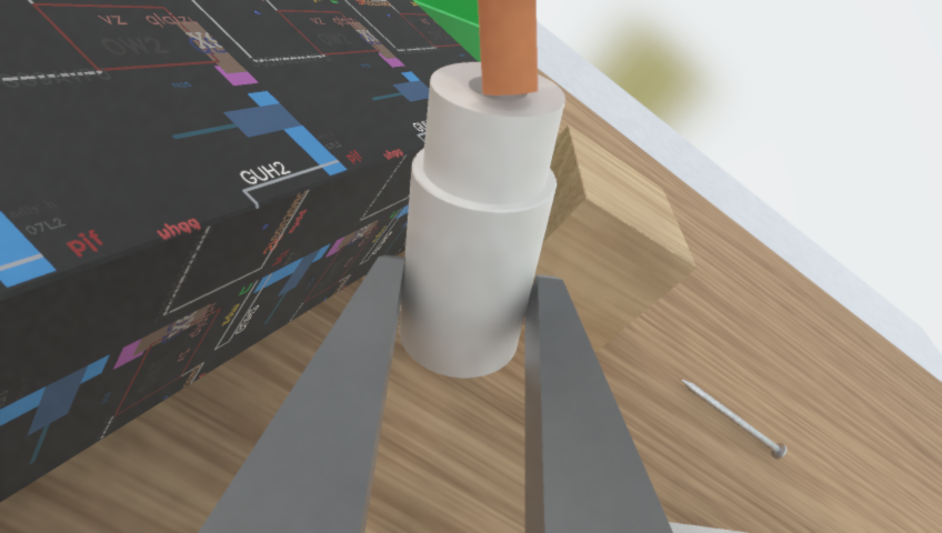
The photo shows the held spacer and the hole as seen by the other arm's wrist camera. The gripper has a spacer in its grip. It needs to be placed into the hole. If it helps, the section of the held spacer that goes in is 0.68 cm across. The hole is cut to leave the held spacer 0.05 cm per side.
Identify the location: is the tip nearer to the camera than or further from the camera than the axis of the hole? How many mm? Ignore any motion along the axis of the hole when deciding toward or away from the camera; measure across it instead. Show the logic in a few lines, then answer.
Tip at (510,92), hole at (498,87)
Gap along the axis ≈ 1.3 mm
Pushed straight in, it lands at (508,102)
Its miss has a component of 12.8 px nearer to the camera
Scale that way ≈ 3.05 px/mm
Offset = 12.8 / 3.05 = 4.2 mm
Answer: nearer, 4.2 mm
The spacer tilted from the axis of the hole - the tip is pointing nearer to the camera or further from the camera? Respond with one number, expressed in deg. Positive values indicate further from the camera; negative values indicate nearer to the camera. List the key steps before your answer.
If it were straight, the spacer would be seen about 69° from end-on
It's seen about 85° from end-on
Its back end leans 85 - 69 = 16° further from the camera, so its tip points nearer to the camera
Answer: -16
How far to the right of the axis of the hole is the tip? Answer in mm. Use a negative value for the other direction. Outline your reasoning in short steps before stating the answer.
Tip at (510,92), hole at (498,87)
Gap along the axis ≈ 1.3 mm
Pushed straight in, it lands at (508,102)
Its miss has a component of 12.5 px to the right
Scale that way ≈ 7.96 px/mm
Offset = 12.5 / 7.96 = 1.6 mm
Answer: 1.6
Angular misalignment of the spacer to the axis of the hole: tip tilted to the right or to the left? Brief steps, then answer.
Tip at (510,92)
10 mm back along its center line: (507,3)
If it were straight, that would be at (524,6)
The difference has a component of 18.3 px to the left
At about 8.79 px/mm, that's 18.3 / 8.79 = 2.1 mm
Its back end leans asin(2.1 / 10) = 12° that way, so its tip points to the right
Answer: right
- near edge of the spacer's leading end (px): (508,94)
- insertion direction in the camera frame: [-0.13, 0.79, 0.60]
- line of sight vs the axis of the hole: 69 degrees
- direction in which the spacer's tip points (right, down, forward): [0.06, 0.94, 0.35]
